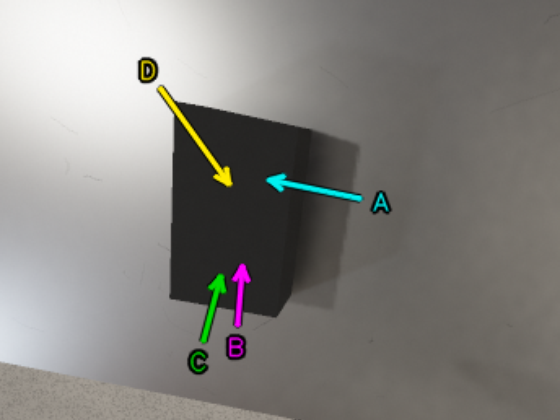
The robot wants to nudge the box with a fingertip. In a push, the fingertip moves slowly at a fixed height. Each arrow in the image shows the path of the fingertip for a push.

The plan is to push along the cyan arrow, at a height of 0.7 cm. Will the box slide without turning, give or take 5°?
No
